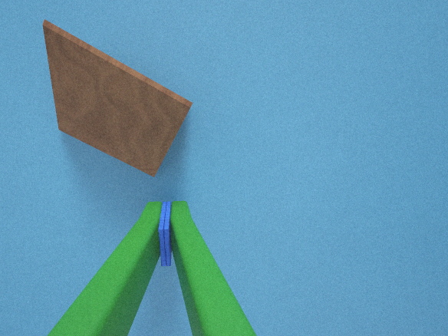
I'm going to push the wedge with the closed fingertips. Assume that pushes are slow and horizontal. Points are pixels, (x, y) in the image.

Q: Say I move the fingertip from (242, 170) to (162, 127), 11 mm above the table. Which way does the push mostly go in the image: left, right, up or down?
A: left

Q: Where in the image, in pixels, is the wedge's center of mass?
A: (123, 106)

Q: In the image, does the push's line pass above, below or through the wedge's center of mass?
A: Through it

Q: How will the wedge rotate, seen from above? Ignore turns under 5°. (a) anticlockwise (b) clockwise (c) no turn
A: c
